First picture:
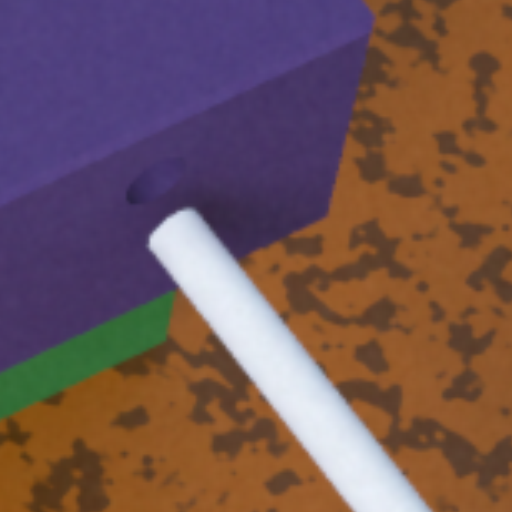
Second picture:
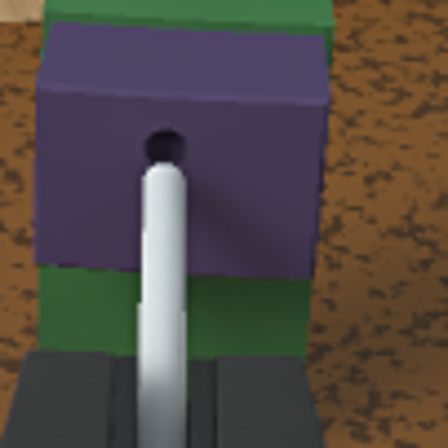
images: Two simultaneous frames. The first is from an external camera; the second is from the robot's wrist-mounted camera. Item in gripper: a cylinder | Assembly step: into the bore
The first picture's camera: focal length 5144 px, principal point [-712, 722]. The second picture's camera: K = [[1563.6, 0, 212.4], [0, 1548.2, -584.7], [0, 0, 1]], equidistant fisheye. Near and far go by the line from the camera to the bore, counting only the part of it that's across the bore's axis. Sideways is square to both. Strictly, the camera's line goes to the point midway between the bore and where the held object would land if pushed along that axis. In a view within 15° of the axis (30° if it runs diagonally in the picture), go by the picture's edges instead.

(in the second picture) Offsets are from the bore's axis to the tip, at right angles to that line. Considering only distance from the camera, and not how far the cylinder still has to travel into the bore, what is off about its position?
It is too far from the camera

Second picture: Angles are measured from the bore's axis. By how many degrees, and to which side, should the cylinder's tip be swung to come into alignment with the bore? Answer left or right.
2 degrees, right
